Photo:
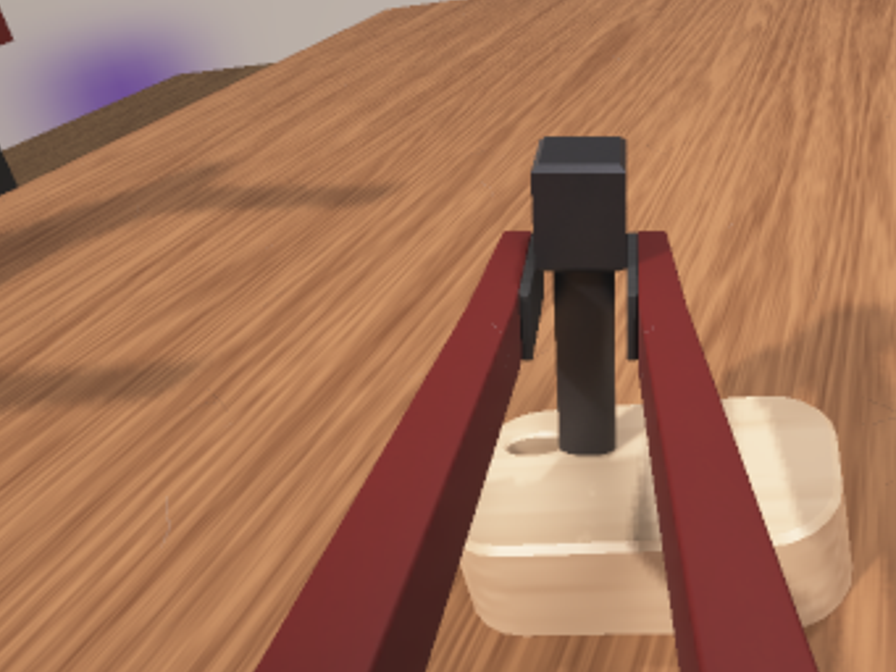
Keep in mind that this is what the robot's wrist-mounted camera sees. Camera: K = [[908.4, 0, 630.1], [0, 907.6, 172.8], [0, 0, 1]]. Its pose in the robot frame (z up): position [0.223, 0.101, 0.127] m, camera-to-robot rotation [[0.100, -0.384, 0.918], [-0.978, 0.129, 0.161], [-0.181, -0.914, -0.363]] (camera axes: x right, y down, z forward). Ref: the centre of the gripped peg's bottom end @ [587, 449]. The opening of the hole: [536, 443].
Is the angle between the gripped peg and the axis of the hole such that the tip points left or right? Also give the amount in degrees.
10° left
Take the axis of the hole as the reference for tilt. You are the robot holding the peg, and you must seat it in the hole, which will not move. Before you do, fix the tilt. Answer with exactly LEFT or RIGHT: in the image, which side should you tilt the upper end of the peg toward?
LEFT
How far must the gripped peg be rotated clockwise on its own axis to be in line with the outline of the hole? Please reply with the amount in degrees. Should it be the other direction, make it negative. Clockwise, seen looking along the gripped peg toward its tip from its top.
+8
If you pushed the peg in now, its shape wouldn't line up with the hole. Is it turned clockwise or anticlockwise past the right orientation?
It's turned anticlockwise past it.
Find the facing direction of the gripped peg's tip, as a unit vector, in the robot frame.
[-0.01, 0.18, -0.98]
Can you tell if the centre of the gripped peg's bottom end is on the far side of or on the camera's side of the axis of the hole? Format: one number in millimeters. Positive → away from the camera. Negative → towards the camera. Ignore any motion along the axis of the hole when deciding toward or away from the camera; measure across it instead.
-7.1
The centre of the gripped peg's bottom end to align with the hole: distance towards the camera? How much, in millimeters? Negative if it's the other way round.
-7.1
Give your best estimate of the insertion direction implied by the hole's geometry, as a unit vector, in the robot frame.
[0.00, 0.00, -1.00]
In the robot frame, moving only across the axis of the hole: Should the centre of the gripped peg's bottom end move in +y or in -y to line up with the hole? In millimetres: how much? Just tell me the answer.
10.1 mm +y
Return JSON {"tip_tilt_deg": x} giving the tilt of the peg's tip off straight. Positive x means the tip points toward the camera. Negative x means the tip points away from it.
{"tip_tilt_deg": -3}
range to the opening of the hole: 16.9 cm
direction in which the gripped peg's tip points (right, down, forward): [0.00, 0.92, 0.38]
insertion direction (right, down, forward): [0.18, 0.91, 0.36]
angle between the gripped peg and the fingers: 90°
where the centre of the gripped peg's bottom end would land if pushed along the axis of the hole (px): [588, 454]
